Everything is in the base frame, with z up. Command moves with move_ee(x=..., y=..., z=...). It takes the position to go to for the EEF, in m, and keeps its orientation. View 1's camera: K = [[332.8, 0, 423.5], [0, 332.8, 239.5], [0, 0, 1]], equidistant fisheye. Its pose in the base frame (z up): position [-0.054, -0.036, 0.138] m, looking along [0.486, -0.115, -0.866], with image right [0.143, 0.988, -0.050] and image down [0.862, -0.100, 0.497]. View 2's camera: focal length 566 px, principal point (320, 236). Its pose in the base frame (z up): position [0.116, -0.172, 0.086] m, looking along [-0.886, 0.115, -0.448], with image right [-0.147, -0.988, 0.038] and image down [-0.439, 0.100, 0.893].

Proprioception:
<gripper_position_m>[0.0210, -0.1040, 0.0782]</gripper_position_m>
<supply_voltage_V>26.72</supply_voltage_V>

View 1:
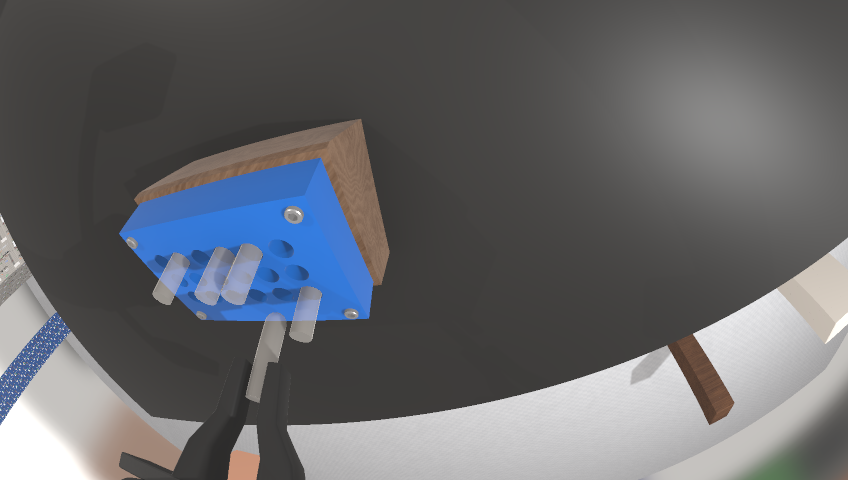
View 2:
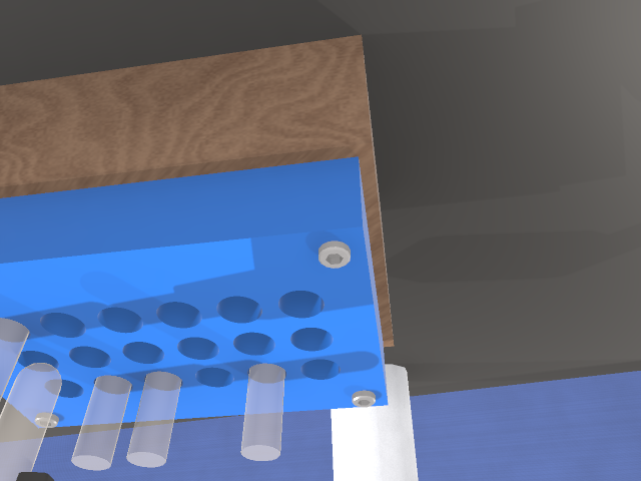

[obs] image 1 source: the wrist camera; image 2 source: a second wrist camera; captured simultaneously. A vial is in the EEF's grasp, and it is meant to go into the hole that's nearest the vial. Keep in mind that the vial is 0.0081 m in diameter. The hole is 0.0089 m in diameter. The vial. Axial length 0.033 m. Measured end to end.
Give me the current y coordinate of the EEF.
-0.1040
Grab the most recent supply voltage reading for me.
26.72 V
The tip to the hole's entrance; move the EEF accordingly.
move_ee(x=0.0187, y=-0.1048, z=0.0695)
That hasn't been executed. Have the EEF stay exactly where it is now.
move_ee(x=0.0210, y=-0.1040, z=0.0782)
